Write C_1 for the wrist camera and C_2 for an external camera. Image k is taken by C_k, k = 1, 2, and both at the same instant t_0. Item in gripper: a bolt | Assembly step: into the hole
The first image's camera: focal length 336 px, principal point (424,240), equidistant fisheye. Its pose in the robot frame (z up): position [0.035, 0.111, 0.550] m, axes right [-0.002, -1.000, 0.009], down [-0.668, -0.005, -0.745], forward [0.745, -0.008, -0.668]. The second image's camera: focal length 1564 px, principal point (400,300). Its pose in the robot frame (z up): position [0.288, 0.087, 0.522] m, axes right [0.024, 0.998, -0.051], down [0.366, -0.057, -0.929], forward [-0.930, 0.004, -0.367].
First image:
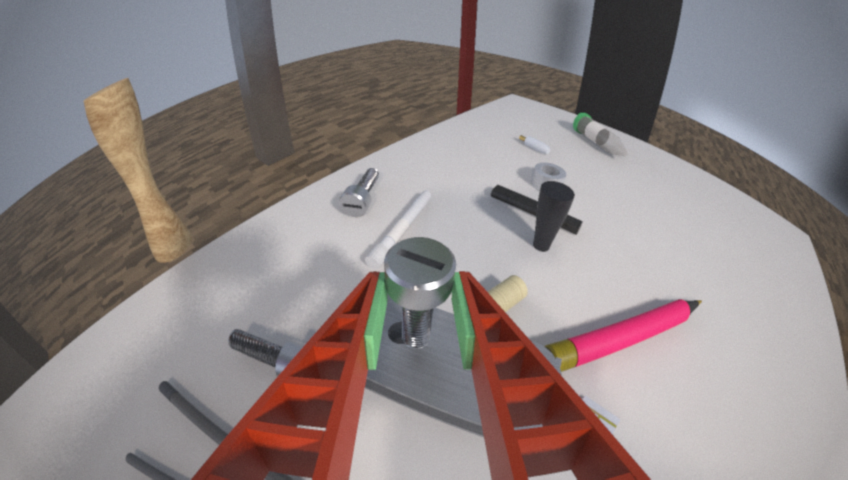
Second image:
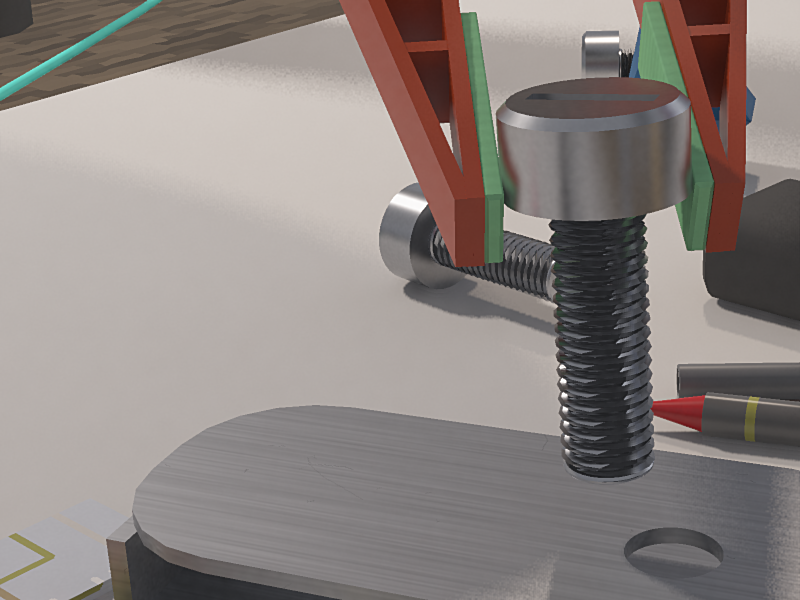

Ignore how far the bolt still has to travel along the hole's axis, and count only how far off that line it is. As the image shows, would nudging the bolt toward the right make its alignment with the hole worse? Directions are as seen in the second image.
No

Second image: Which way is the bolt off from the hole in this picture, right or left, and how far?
Left, 8.2 mm

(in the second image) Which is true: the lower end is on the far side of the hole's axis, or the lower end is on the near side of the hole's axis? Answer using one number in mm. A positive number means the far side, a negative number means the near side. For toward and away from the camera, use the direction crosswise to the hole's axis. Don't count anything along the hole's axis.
+6.5

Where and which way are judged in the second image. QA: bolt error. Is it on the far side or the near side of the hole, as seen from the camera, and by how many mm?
Far side, 6.5 mm

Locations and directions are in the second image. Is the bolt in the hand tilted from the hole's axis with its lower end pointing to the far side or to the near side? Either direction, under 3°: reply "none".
none
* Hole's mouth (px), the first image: (401,332)
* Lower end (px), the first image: (416,337)
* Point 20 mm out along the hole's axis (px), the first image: (399,306)
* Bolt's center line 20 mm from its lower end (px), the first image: (417,310)
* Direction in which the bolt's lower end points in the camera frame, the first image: [-0.04, 0.73, 0.68]
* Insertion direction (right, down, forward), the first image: [-0.01, 0.74, 0.67]
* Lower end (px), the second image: (608,465)
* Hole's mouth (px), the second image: (673,552)
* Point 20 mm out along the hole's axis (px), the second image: (675,408)
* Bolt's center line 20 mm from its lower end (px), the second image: (601,320)
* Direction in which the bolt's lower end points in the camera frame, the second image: [0.09, 0.93, 0.35]
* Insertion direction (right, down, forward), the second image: [0.05, 0.93, 0.37]
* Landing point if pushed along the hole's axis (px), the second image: (608,524)
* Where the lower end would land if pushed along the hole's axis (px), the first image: (416,347)

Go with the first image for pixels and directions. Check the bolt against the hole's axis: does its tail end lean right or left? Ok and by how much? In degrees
1.9° right

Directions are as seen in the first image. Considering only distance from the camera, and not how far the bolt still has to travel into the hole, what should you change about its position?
Move it farther from the camera

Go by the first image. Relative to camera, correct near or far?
Far
